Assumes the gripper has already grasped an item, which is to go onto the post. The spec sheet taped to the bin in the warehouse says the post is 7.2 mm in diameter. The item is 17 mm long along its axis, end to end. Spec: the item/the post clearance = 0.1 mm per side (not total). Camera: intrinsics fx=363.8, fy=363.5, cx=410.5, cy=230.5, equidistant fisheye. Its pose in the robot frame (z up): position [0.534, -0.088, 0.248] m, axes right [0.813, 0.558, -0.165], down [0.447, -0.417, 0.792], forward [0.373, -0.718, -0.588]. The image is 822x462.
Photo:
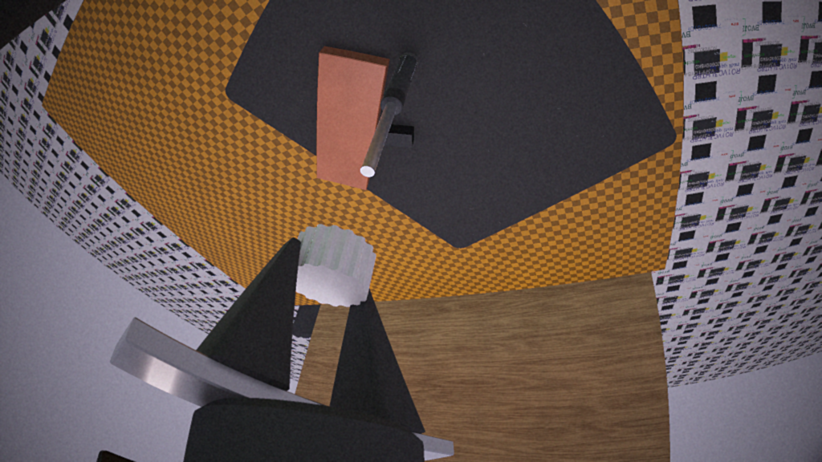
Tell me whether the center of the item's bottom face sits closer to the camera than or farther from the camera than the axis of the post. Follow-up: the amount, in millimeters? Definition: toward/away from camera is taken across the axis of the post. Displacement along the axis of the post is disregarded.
Closer, 11.1 mm
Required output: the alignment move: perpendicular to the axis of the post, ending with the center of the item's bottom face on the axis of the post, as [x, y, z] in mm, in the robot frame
[4.5, -10.3, 0.0]
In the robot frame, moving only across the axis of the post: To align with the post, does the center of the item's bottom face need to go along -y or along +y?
-y
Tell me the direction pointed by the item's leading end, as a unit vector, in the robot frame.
[-0.02, -0.03, -1.00]
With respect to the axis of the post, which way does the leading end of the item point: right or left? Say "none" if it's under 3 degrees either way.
none
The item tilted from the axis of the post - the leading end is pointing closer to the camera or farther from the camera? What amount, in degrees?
Farther, 1 degree
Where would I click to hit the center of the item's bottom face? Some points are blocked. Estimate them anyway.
(336, 249)
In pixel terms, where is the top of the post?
(367, 171)
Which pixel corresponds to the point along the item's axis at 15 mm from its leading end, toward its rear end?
(326, 283)
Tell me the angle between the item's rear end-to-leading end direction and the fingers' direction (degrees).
12 degrees
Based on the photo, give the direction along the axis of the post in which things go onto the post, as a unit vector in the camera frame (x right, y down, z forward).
[0.17, -0.79, 0.59]
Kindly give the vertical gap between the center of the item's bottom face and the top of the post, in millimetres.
54.3 mm
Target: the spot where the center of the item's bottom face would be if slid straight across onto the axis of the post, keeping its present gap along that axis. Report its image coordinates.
(336, 263)
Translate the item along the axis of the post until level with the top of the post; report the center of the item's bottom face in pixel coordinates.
(369, 155)
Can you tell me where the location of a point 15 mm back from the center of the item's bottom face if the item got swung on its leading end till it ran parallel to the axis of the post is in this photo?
(325, 283)
